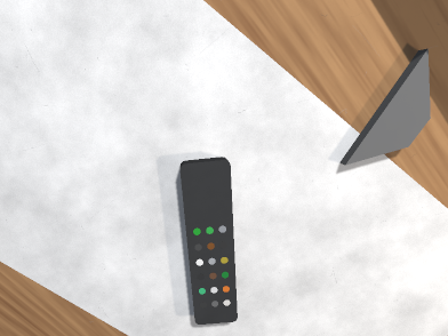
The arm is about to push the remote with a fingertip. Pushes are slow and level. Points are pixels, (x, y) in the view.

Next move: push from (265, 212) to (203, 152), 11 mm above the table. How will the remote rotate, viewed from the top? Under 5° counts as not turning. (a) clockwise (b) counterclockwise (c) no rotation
b
